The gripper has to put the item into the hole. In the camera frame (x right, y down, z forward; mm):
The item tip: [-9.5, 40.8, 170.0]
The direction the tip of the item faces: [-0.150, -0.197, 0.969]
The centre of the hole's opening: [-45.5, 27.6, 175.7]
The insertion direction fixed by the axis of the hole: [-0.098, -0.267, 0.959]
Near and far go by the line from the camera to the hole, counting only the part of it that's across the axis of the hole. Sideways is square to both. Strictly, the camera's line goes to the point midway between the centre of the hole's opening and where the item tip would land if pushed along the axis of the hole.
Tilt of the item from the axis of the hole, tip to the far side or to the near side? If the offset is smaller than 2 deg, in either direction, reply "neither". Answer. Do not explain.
far side
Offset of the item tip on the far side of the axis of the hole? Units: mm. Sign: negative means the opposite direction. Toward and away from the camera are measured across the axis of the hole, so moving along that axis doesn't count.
+6
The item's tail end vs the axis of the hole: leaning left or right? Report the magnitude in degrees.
2 deg right
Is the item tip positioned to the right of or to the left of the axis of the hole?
right
